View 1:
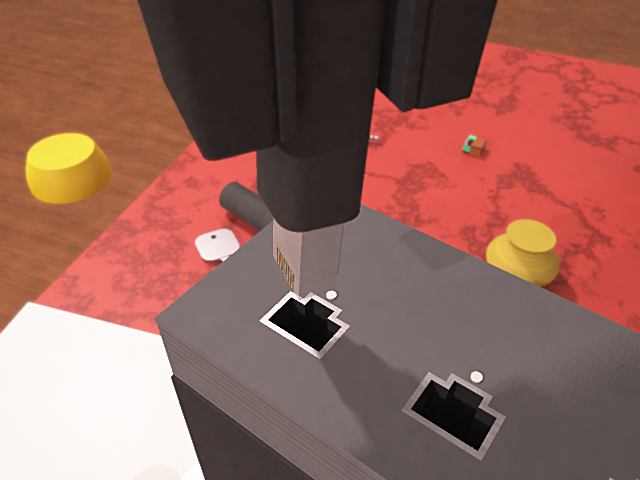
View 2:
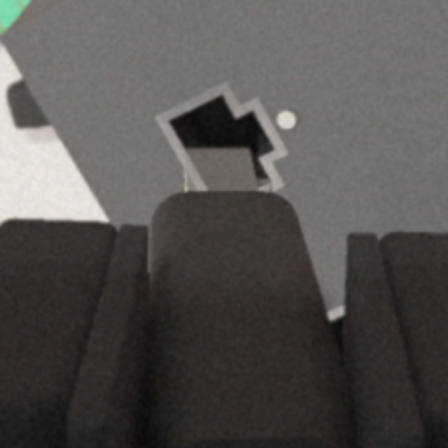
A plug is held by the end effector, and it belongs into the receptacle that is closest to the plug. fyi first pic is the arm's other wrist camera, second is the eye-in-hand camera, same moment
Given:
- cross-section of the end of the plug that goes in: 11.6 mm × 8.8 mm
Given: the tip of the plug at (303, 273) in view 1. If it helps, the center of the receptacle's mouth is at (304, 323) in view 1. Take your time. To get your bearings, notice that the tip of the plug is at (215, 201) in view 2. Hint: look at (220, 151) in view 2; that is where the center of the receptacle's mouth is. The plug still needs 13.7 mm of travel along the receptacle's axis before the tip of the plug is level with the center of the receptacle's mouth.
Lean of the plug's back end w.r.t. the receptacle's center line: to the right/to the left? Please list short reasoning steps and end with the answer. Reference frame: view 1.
Tip at (303, 273)
30 mm back along its center line: (312, 111)
If it were straight, that would be at (299, 119)
The difference has a component of 13.4 px to the right
At about 7.43 px/mm, that's 13.4 / 7.43 = 1.8 mm
Its back end leans asin(1.8 / 30) = 3° that way, so its tip points to the left
So: Right

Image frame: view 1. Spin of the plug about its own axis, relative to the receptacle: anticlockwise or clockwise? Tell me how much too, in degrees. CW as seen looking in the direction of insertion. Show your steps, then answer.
Across its tip, its midline runs from (279, 279) to (326, 267)
Matched to the receptacle, that would run from (286, 287) to (318, 260)
So it's rolled about 29° clockwise
So: 29° clockwise

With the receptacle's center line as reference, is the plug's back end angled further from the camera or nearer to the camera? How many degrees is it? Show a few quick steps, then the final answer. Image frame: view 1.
If it were straight, the plug would be seen about 43° from end-on
It's seen about 47° from end-on
Its back end leans 47 - 43 = 4° further from the camera, so its tip points nearer to the camera
So: 4° further
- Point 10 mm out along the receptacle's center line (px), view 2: (217, 186)
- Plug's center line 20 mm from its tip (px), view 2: (227, 291)
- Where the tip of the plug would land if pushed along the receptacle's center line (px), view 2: (219, 151)
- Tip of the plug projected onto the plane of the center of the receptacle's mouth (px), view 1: (304, 323)
